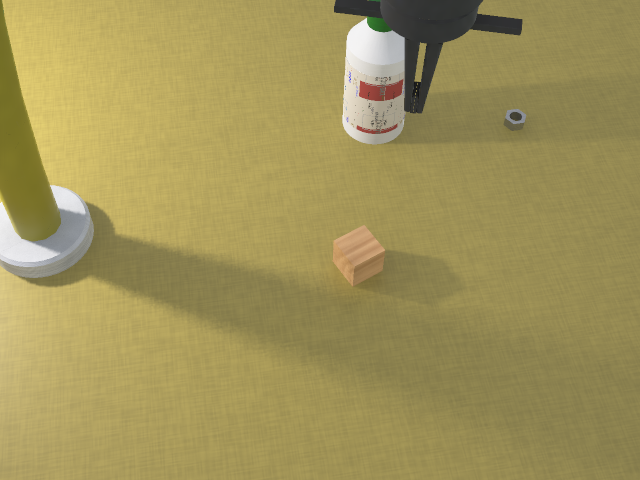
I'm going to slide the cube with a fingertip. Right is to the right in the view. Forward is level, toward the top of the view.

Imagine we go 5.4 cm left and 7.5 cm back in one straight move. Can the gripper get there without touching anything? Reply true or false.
true
